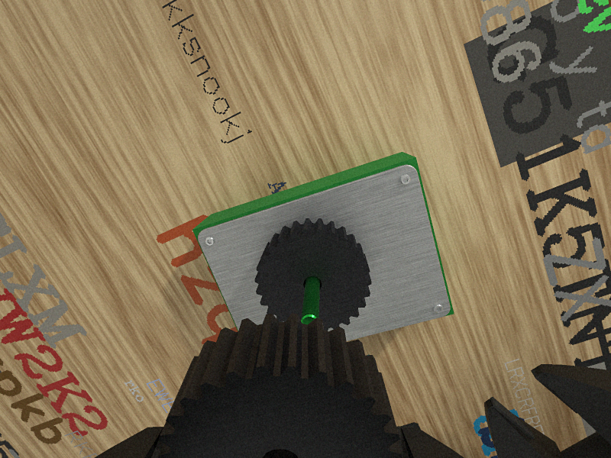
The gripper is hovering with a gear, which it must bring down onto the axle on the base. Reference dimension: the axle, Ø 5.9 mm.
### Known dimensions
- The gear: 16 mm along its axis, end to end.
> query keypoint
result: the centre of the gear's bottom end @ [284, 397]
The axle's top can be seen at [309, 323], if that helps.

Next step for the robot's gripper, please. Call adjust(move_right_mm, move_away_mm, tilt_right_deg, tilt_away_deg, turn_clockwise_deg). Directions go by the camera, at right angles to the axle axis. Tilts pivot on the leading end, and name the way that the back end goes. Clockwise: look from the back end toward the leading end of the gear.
adjust(4.5, -0.1, -3, -2, 0)
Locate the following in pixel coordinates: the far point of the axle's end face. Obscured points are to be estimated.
[308, 329]
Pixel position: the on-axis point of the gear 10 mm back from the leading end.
[282, 435]
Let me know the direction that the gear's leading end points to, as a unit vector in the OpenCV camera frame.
[0.00, -0.34, 0.94]
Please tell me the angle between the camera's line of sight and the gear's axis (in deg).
46°
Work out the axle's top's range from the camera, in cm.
11.7 cm
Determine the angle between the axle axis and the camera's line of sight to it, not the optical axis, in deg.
33°
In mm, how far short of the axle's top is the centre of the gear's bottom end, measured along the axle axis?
32.6 mm
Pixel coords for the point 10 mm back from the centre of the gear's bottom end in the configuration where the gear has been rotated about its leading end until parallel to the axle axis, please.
[279, 434]
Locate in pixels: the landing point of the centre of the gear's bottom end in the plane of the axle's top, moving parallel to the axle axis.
[295, 321]
